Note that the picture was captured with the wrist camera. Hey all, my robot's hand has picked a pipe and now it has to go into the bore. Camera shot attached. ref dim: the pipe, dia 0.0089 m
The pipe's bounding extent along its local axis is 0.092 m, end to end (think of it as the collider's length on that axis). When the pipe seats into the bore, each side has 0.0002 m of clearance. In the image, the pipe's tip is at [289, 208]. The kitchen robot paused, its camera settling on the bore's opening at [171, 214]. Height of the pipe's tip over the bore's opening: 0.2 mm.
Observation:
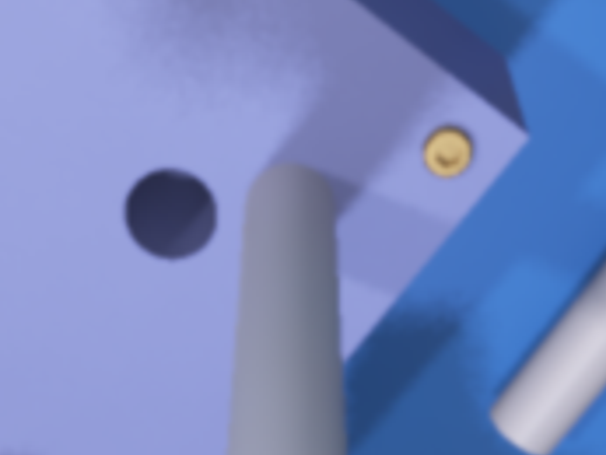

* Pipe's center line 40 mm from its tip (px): [287, 399]
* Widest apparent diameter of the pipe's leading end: 92 px
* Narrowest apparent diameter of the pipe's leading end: 88 px
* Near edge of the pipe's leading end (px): [295, 163]
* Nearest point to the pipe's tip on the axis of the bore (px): [170, 215]
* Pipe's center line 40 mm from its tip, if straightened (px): [283, 395]
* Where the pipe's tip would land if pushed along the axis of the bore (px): [289, 207]

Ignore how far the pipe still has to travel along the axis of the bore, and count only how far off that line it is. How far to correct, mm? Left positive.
11 mm

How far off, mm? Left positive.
-11 mm

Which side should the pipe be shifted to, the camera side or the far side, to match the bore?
The far side, 2 mm.
